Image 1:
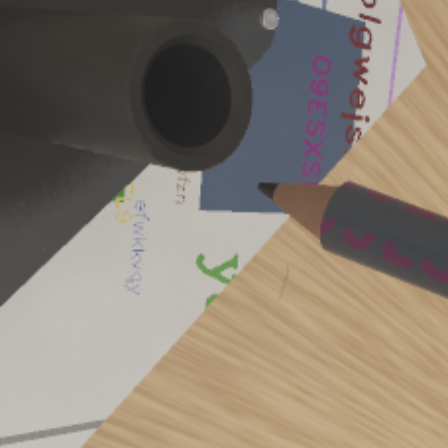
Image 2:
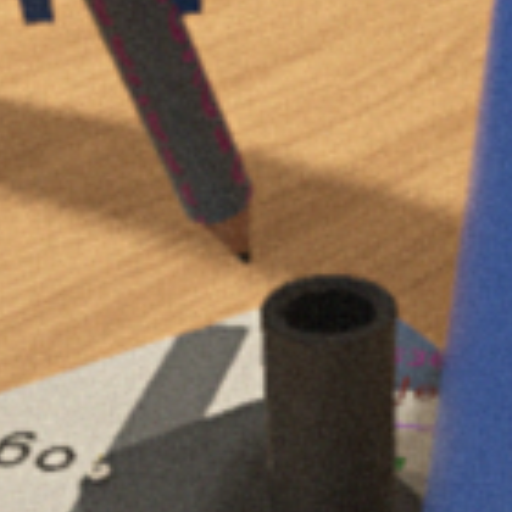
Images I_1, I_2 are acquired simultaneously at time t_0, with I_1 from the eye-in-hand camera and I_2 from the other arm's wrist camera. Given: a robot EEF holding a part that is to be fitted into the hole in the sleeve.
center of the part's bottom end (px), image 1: x=259, y=186
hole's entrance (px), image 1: x=195, y=97
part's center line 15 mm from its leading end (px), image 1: x=353, y=221
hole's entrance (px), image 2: x=328, y=305
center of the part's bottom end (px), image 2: x=247, y=262
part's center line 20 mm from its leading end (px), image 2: x=201, y=159
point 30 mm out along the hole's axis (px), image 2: x=324, y=119
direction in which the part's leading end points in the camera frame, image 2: [0.20, 0.69, 0.69]
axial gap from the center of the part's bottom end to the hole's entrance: 9 mm
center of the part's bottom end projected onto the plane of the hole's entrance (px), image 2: x=250, y=316
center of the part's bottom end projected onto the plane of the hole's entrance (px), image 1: x=218, y=177
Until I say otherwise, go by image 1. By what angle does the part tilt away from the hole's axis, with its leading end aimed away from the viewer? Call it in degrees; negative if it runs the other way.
-19
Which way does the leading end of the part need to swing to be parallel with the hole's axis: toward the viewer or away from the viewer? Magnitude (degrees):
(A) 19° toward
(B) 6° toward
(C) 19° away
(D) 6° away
C
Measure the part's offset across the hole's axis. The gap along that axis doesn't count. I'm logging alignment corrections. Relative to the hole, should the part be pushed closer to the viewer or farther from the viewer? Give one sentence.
It should be pushed closer to the viewer.
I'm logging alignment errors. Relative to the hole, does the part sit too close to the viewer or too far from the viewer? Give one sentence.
It sits too far from the viewer.
